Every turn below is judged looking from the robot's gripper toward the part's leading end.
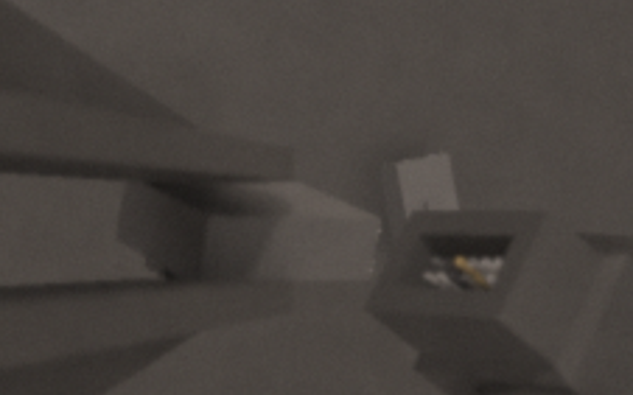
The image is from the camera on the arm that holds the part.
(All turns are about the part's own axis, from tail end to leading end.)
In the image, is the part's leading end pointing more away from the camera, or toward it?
away
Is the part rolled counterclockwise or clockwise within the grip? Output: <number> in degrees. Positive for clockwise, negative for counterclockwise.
15
